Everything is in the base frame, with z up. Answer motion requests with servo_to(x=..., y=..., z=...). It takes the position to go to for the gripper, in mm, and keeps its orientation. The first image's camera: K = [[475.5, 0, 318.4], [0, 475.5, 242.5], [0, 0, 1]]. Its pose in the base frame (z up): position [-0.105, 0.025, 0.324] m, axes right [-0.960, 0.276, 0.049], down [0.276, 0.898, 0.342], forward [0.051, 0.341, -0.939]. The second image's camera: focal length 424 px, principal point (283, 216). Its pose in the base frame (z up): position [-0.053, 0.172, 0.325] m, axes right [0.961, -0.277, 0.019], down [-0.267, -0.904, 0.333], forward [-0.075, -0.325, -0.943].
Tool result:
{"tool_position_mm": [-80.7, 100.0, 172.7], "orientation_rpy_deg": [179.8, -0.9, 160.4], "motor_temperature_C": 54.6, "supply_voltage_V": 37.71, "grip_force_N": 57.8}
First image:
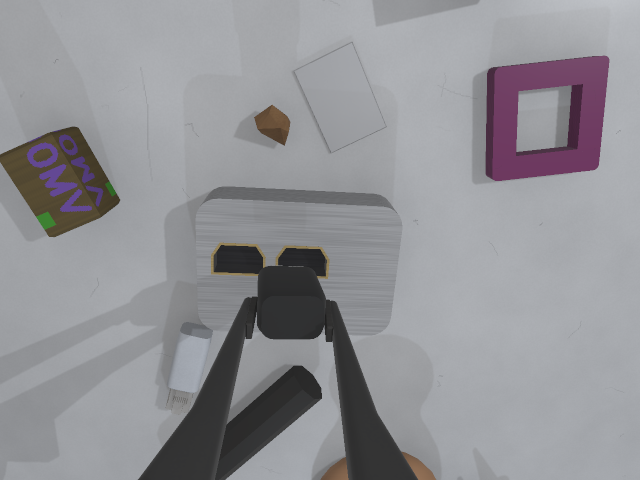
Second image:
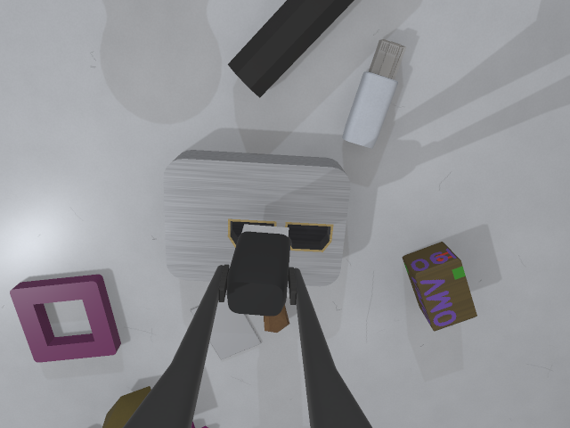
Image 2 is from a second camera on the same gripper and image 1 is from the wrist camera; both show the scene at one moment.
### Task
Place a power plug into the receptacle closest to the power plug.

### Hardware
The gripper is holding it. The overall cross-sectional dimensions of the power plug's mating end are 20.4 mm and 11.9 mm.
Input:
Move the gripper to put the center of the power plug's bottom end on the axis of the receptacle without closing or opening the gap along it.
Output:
servo_to(x=-88.5, y=98.9, z=172.7)
